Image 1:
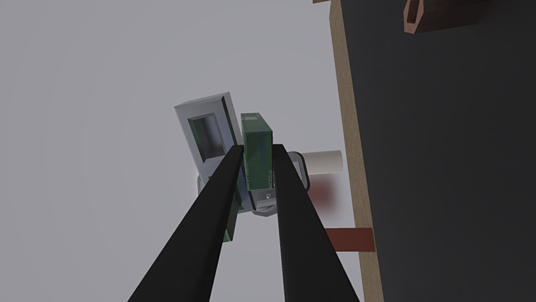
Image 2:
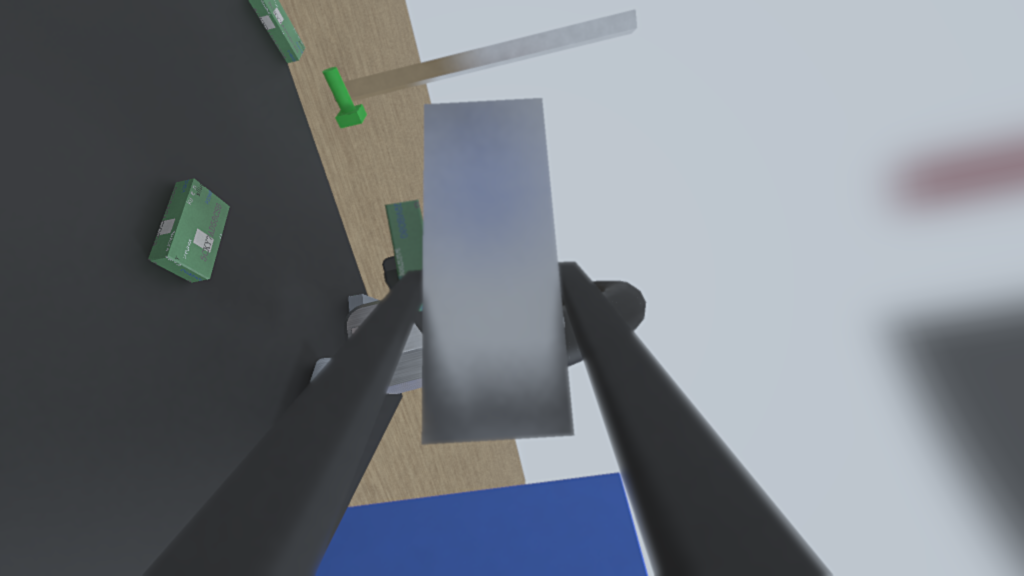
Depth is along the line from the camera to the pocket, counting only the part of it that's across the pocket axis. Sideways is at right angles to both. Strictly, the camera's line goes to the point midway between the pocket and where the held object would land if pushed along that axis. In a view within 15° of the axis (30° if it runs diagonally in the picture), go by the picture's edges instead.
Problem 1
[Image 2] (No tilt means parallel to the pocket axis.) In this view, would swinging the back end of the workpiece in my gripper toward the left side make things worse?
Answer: Yes

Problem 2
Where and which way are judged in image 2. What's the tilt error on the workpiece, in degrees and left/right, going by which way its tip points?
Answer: 7° right

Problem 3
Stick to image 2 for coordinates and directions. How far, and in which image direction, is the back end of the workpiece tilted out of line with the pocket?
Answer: 7° to the left

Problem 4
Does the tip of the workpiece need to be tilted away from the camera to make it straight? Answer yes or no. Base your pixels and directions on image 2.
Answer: yes

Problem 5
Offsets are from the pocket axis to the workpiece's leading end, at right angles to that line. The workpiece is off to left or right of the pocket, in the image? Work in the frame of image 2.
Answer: Left

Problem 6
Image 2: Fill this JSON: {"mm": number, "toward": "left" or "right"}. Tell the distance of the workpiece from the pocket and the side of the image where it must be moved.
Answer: {"mm": 25, "toward": "right"}

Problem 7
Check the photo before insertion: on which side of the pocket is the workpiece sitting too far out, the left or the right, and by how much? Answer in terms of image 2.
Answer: The left, 25 mm
